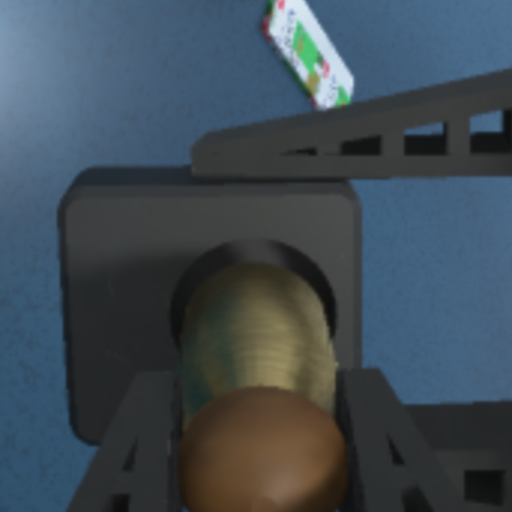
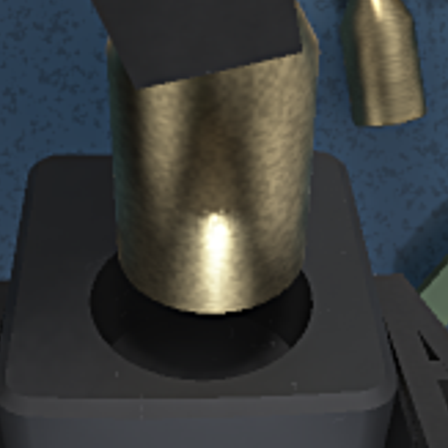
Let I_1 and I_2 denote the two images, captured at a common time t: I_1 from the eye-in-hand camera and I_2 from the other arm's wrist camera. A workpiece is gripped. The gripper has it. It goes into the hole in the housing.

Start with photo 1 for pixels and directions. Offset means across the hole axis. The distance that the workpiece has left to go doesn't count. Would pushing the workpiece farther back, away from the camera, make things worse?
No

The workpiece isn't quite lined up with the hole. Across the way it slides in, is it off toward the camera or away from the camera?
toward

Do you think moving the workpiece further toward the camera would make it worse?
Yes
